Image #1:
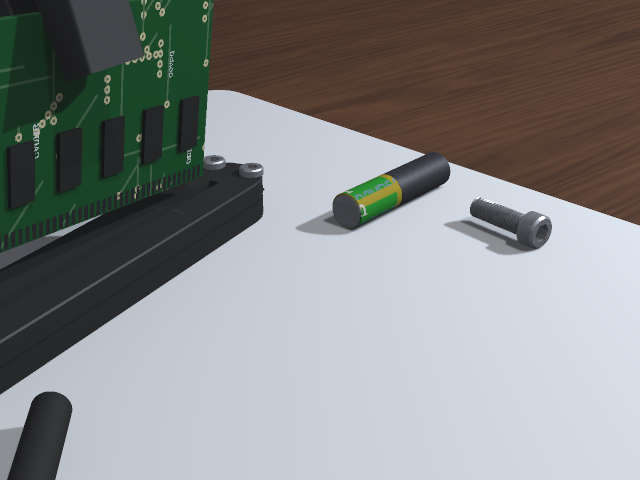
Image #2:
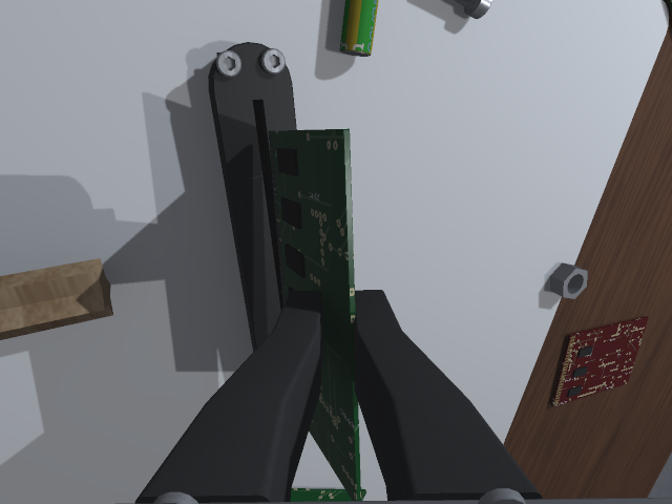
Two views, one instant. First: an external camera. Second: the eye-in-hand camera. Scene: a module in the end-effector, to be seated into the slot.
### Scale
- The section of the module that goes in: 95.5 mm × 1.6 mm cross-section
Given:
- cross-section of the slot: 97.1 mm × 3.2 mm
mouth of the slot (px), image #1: [101, 246]
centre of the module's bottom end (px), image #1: [71, 224]
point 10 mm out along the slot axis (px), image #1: [97, 208]
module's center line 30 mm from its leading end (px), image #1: [72, 98]
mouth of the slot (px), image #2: [277, 249]
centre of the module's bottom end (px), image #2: [283, 280]
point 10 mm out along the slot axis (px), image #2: [285, 259]
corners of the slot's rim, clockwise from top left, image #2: [253, 103], [263, 102], [296, 362], [288, 364]
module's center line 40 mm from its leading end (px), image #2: [335, 327]
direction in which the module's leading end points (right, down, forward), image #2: [-0.44, -0.25, 0.86]
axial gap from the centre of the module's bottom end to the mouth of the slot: 9 mm
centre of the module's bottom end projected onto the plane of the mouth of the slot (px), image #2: [276, 270]
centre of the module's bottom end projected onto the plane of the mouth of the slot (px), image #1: [75, 257]
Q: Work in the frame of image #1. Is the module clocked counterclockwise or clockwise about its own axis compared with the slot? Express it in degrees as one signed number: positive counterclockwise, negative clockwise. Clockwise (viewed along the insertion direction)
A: -3.5
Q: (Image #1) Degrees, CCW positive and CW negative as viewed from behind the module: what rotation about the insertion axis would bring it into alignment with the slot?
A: 3.5°
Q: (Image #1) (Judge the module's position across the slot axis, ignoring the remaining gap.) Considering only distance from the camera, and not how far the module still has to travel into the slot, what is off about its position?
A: It is too close to the camera
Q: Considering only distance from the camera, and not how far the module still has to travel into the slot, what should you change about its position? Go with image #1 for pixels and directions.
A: Move it farther from the camera
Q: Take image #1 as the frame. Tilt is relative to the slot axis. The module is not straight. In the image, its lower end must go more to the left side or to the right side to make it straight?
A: right
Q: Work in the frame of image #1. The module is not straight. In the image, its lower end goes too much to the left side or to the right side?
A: left
